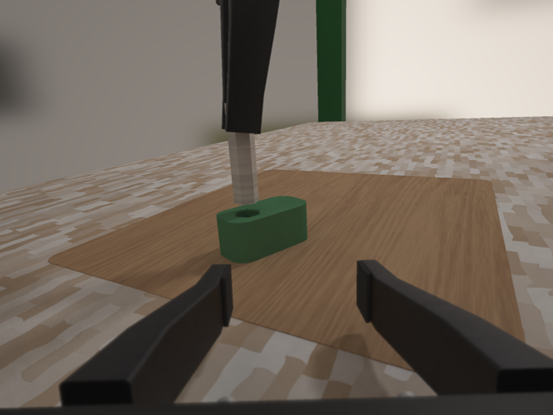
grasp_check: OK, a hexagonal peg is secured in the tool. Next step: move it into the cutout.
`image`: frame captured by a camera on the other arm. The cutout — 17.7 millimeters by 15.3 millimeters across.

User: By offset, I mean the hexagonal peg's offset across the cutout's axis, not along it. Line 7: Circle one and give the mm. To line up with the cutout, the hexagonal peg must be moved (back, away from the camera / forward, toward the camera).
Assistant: Forward, toward the camera, 3.9 mm

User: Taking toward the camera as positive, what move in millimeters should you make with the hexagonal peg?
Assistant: 3.9 mm

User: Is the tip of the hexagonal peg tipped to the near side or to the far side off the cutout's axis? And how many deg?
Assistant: 0°
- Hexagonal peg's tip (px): (246, 201)
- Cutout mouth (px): (247, 213)
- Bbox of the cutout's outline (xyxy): [235, 209, 259, 217]
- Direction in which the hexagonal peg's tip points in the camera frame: [0.06, 0.95, 0.30]
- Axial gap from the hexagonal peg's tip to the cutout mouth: 7.1 mm
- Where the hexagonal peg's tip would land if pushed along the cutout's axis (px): (247, 211)
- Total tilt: 0°
